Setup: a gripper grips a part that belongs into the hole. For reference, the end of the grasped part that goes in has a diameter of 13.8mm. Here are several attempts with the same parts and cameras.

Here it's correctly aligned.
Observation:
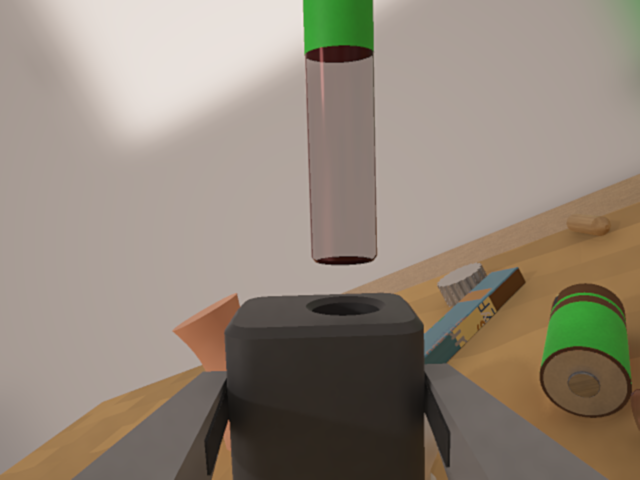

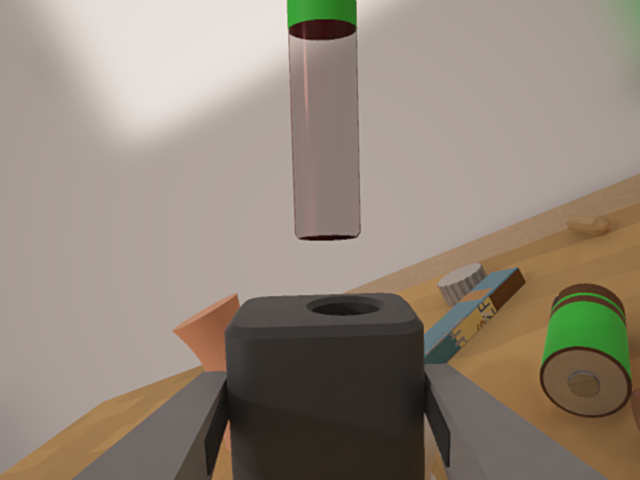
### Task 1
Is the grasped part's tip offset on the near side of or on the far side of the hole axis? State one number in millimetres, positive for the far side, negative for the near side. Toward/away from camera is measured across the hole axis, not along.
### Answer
0.2

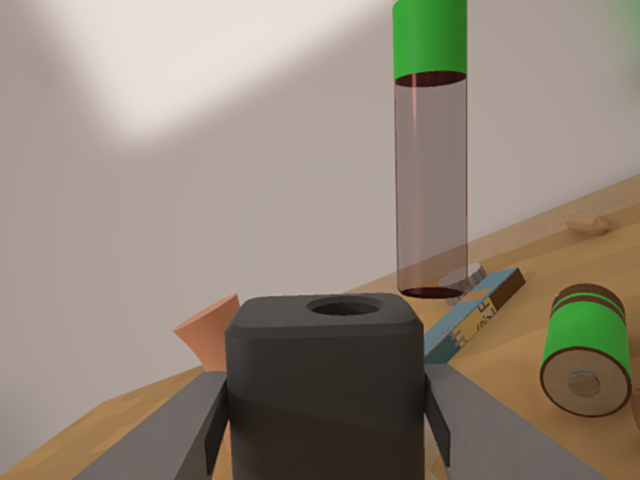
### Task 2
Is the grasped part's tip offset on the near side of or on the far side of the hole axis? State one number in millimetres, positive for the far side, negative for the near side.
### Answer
-3.4

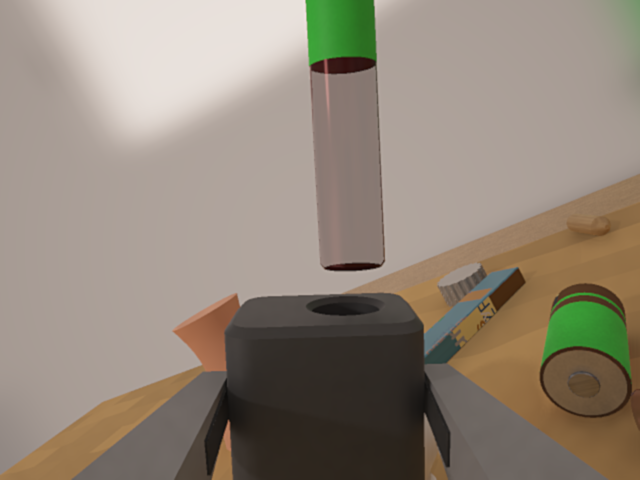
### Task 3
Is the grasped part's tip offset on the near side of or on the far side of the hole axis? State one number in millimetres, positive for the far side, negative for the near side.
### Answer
1.4

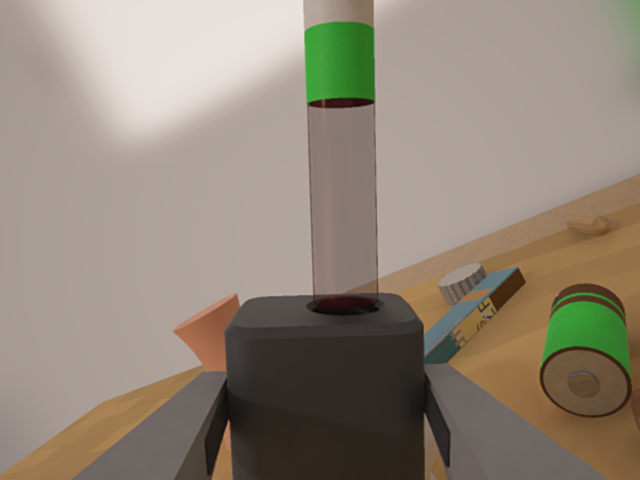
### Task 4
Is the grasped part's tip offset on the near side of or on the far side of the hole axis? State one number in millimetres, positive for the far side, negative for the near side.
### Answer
0.0

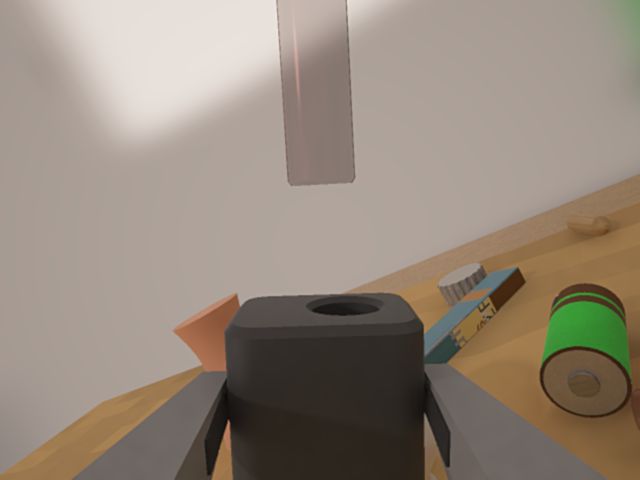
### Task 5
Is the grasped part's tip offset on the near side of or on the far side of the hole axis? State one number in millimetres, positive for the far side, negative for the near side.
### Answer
-1.1

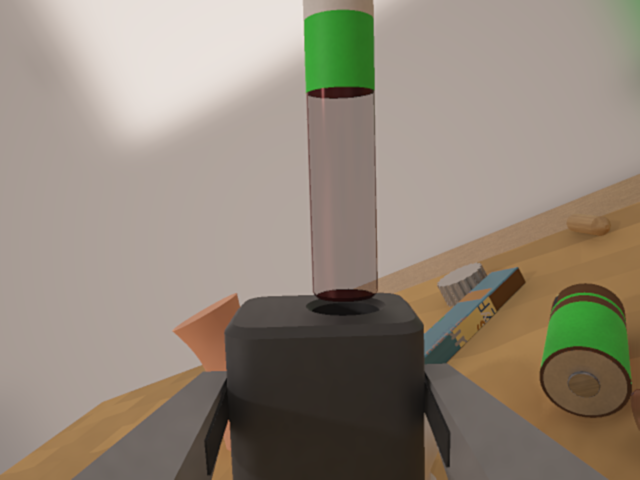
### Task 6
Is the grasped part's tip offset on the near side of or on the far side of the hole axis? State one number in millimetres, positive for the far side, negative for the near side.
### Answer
0.0

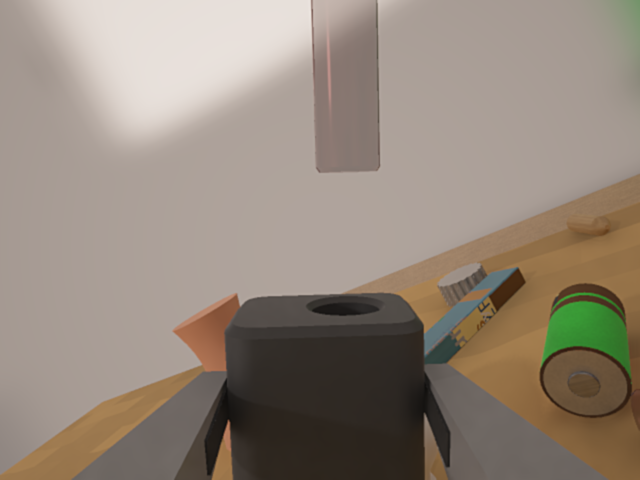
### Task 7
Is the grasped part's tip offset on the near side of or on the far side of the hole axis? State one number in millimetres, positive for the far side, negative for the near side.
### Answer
5.1
